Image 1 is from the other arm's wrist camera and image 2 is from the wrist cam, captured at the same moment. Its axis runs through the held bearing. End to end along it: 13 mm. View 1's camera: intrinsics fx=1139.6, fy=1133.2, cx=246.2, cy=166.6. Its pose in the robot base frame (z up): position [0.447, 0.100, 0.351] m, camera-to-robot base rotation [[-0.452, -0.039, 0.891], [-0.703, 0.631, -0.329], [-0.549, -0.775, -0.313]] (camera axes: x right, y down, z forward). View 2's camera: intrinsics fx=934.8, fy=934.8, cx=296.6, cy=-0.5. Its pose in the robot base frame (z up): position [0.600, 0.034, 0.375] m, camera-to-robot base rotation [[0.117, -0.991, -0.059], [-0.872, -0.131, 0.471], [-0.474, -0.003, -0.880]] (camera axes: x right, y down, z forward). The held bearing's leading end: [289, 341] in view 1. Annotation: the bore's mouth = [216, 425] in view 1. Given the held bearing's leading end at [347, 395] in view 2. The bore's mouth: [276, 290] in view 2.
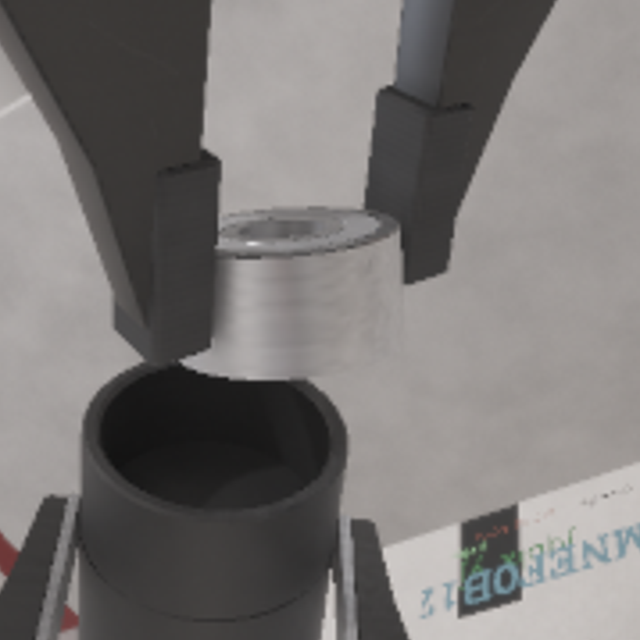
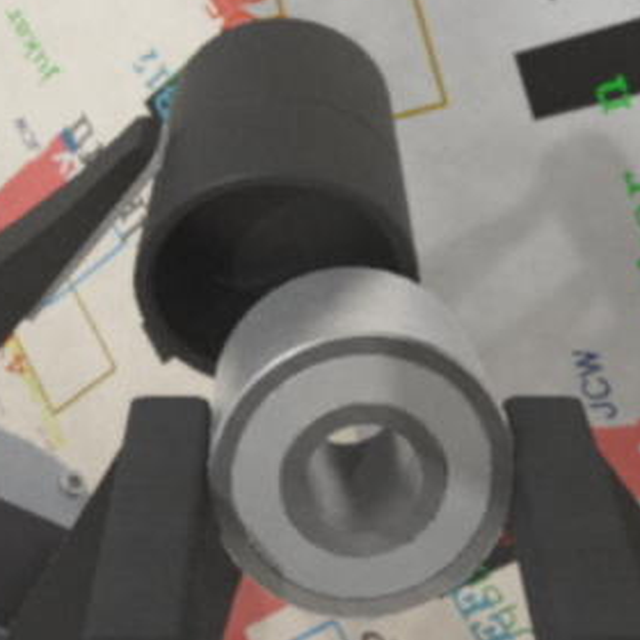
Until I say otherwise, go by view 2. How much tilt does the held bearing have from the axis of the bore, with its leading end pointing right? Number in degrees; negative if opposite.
-3

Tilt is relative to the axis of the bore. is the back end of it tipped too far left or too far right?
right

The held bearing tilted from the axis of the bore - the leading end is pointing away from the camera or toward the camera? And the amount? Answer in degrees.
19° away

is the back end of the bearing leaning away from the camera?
no

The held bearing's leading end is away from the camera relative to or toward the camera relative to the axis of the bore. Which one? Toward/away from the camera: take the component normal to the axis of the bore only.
Away

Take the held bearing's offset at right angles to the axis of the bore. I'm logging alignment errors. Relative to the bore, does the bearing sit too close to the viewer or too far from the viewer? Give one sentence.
It sits too far from the viewer.
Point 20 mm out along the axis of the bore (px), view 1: [228, 276]
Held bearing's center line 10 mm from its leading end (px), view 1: [283, 254]
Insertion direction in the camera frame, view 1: [-0.08, 0.90, 0.43]
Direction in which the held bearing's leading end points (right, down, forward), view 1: [0.07, 0.99, 0.14]
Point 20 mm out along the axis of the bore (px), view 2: [271, 456]
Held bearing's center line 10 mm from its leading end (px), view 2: [359, 458]
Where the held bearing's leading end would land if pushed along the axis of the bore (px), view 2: [342, 310]
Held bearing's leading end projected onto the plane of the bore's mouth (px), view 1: [280, 420]

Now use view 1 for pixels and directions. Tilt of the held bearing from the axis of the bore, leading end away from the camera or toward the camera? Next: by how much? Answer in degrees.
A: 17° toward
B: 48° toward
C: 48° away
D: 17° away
A
